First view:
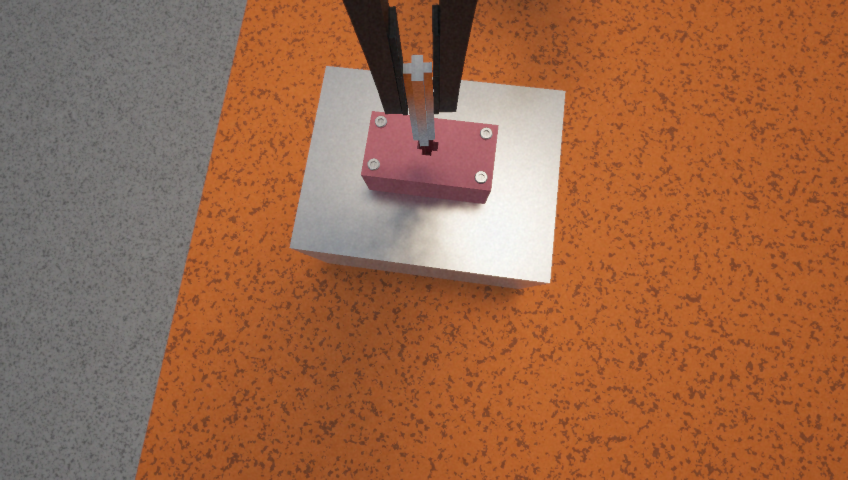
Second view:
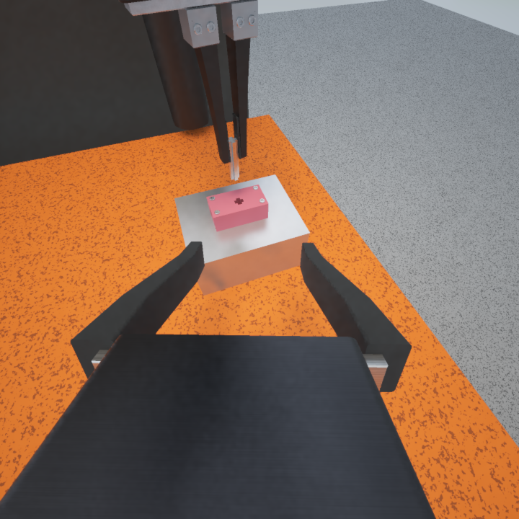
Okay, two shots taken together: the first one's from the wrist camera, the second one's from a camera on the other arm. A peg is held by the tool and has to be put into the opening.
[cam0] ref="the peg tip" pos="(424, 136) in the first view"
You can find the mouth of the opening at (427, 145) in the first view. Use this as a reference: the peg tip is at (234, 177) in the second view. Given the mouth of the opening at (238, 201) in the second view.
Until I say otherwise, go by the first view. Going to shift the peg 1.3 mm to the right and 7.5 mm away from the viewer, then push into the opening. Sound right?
Not yet. Swing the peg's upper end 2° toward the viewer, pivoting on its tip. Roll it 9° clockwise, as seen from its upper end. Then make that move, and guide it straight in.
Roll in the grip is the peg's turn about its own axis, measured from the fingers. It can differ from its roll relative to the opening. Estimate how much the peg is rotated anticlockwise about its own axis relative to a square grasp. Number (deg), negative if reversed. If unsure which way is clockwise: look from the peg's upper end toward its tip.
0
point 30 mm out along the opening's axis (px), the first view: (425, 113)
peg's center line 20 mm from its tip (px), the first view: (421, 108)
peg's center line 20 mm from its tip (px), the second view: (233, 160)
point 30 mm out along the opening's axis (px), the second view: (236, 178)
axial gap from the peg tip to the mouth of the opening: 25.7 mm
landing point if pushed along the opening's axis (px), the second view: (236, 196)
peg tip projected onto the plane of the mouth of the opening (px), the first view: (426, 160)
